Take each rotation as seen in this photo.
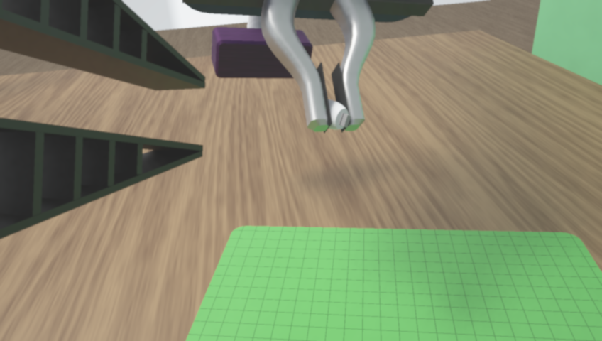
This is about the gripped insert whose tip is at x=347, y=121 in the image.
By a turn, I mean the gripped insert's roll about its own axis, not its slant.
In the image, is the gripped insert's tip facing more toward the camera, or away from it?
toward
